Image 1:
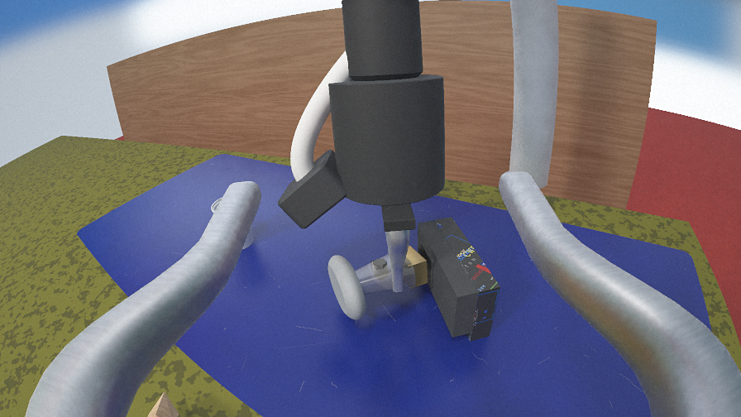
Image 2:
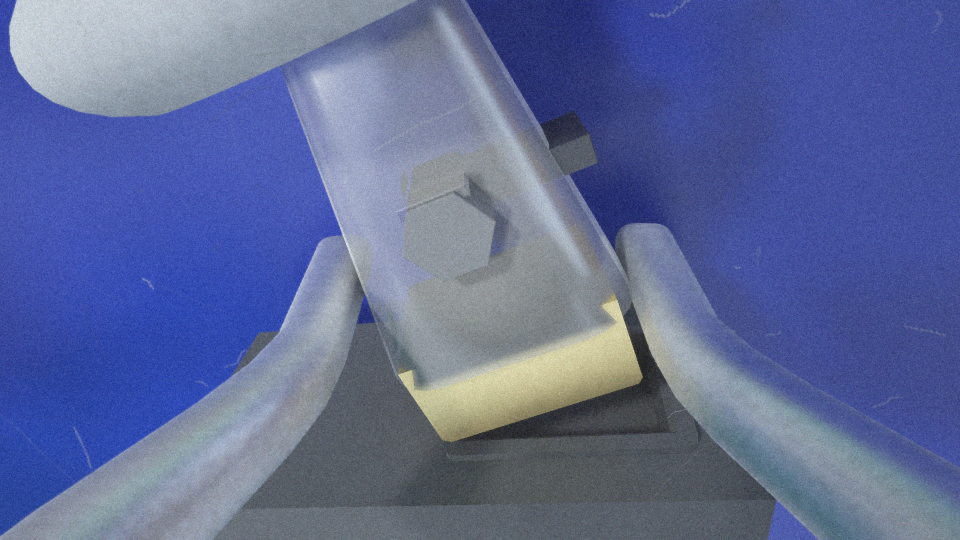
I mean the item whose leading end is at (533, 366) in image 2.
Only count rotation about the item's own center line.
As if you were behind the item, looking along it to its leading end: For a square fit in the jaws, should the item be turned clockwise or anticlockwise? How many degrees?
clockwise, 3 degrees

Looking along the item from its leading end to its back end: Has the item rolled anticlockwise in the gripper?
no
